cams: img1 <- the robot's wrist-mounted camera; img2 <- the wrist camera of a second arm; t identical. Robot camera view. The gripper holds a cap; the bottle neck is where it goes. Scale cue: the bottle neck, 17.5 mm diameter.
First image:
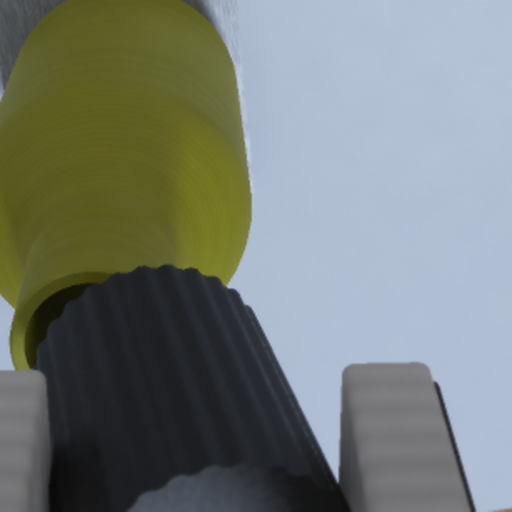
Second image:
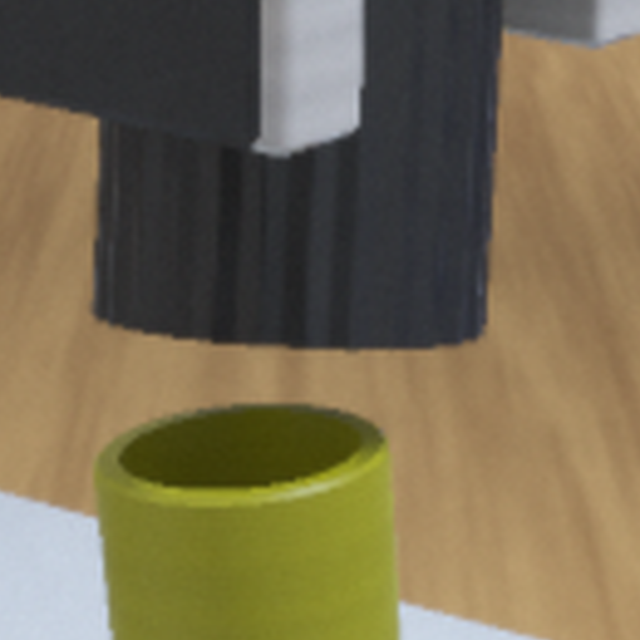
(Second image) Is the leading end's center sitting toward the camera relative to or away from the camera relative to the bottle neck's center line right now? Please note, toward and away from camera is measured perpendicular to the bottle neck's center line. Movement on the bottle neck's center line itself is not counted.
Away
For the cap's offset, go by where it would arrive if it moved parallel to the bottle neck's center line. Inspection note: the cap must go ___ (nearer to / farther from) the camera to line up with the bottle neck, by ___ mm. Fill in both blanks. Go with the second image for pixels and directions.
Nearer to, 5.0 mm
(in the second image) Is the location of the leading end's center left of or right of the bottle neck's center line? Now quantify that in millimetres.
Right, 3.5 mm
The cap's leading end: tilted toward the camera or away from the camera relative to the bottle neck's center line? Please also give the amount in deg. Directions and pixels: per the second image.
Toward, 9 degrees
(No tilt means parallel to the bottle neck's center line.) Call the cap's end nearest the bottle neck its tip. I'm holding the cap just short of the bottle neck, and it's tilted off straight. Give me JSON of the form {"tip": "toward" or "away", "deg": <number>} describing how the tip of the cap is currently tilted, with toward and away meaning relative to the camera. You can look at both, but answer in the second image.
{"tip": "toward", "deg": 9}
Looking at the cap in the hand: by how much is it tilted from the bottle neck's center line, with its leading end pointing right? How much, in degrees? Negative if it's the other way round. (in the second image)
-7
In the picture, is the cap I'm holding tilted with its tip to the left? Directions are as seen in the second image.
Yes
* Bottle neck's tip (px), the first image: (93, 345)
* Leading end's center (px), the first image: (150, 374)
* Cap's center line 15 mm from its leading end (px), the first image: (181, 474)
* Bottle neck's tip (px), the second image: (240, 447)
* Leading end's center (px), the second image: (288, 323)
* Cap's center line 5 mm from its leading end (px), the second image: (292, 240)
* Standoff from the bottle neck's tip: 5.9 mm
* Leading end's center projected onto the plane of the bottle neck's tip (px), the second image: (295, 416)
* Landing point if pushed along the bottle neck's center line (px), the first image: (151, 340)
